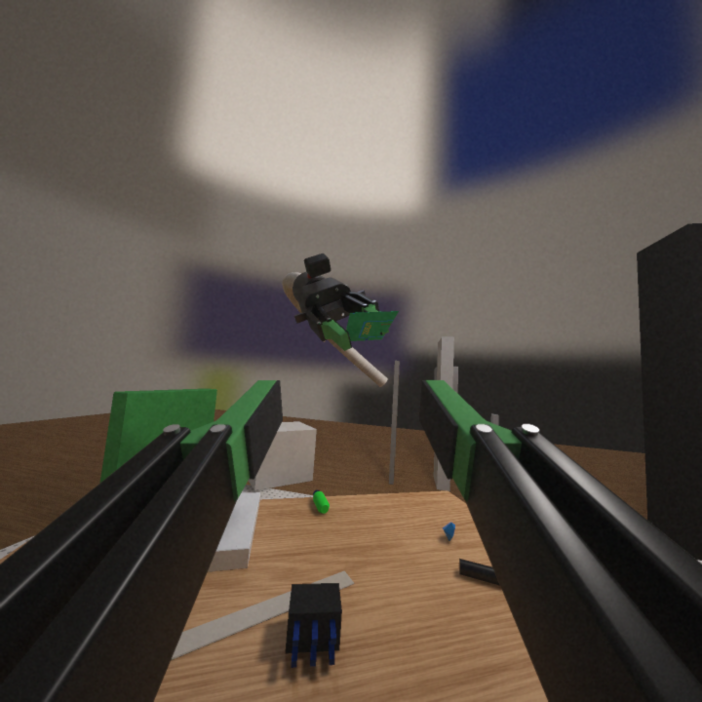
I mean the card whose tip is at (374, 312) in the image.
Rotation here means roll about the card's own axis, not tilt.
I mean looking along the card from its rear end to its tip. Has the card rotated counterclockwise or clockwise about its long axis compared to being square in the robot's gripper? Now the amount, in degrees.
counterclockwise, 20°

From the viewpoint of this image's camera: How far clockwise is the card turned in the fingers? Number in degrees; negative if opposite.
+20
